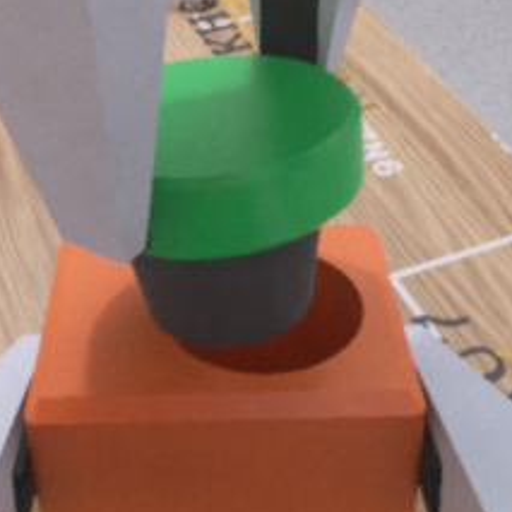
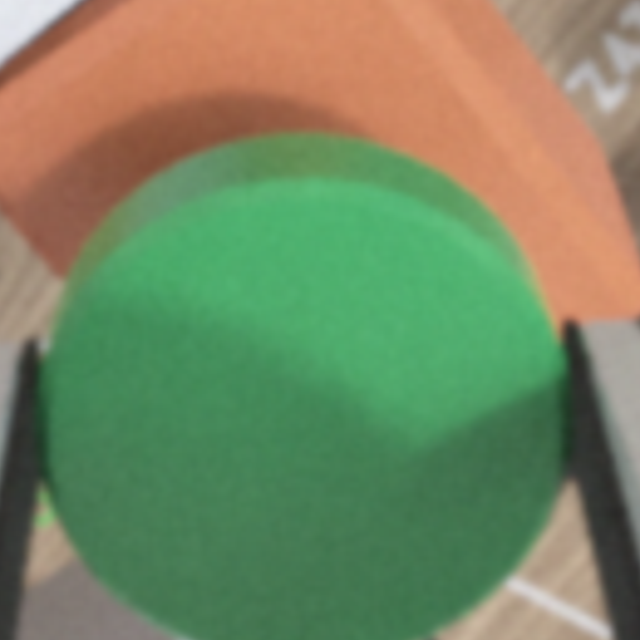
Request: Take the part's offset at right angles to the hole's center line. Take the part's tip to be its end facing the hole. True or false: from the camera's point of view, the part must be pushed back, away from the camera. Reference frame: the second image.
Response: True
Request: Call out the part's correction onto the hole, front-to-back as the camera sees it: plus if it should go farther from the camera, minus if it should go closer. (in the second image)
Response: +3.2 mm
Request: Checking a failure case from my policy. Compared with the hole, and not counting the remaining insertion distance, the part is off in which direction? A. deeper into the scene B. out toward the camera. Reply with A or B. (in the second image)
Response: B
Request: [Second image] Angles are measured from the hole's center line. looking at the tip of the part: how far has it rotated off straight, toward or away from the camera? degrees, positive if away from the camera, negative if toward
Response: +5°
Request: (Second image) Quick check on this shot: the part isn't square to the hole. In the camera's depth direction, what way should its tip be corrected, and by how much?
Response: Toward the camera, 5°
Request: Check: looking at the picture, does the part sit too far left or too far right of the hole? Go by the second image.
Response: Too far left
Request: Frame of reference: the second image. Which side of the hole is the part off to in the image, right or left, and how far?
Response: Left, 2.7 mm
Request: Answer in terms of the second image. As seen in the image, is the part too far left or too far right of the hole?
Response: Too far left
